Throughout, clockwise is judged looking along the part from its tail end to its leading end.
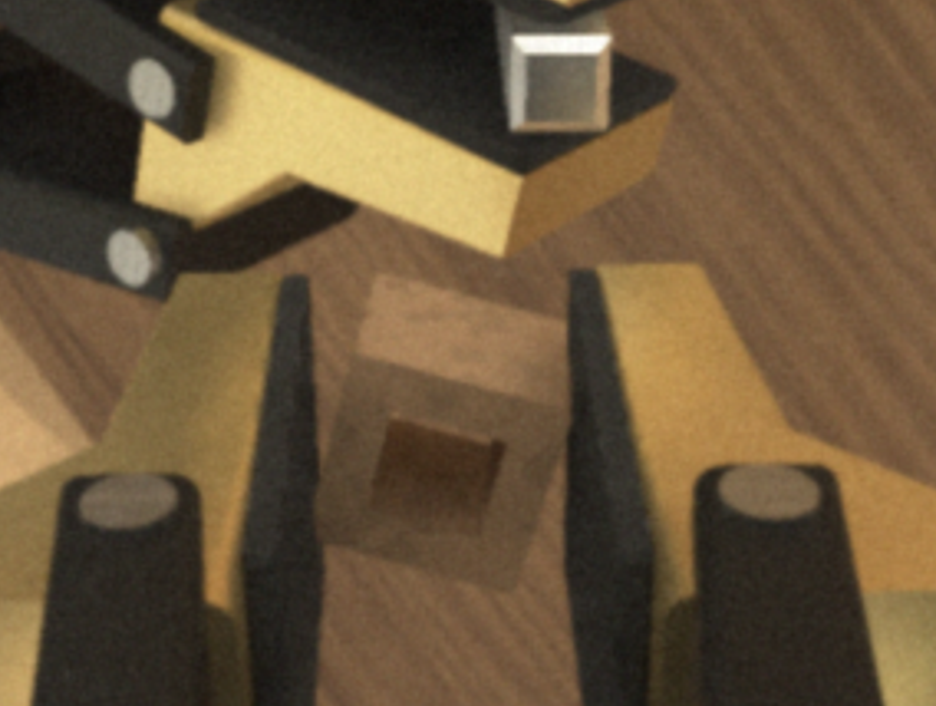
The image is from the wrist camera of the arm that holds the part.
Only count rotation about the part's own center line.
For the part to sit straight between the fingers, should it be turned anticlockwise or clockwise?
Anticlockwise

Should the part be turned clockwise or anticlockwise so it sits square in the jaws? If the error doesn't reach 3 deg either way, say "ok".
Anticlockwise
